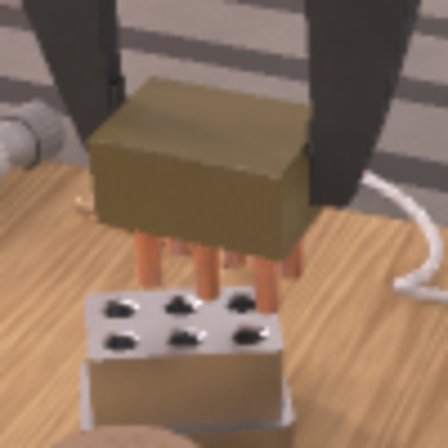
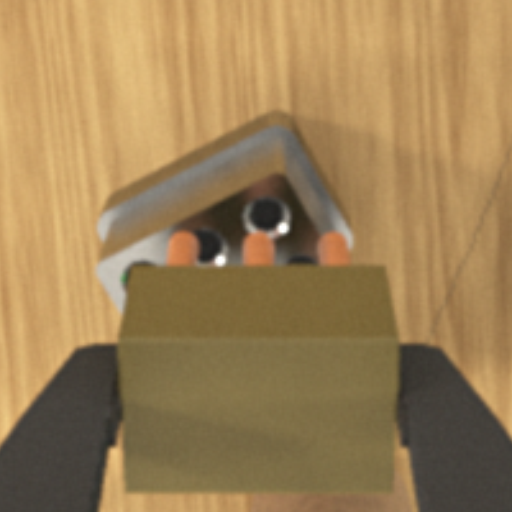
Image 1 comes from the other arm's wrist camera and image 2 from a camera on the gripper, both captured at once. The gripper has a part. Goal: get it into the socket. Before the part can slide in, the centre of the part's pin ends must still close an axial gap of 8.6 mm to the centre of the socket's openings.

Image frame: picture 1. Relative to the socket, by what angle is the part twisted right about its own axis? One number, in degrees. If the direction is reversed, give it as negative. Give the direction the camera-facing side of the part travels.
-29
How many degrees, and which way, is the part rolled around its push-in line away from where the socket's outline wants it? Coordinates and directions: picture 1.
29° clockwise.
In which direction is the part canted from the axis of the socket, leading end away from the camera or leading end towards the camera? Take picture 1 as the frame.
Away
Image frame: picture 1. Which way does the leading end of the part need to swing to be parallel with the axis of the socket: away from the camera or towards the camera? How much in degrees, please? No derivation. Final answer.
Towards, 5°
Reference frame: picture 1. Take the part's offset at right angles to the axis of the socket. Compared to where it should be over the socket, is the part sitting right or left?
right
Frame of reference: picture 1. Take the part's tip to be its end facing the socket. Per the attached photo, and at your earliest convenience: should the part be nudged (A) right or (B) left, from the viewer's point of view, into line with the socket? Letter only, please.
B
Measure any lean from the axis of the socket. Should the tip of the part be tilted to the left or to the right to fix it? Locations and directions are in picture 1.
The tip should be tilted to the left.
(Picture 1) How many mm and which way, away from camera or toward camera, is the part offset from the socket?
1.5 mm away from the camera.
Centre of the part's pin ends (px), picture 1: (221, 277)
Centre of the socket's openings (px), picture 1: (182, 321)
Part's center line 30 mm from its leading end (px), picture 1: (213, 137)
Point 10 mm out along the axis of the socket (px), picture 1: (181, 275)
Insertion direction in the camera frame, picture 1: [-0.02, 0.82, 0.57]
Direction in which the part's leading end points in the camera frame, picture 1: [0.01, 0.76, 0.65]
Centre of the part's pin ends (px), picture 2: (258, 277)
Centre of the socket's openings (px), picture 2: (221, 277)
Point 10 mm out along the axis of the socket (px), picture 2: (219, 308)
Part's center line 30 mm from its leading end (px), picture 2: (258, 404)
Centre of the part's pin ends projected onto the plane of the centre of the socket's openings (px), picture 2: (258, 252)
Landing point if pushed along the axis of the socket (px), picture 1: (222, 316)
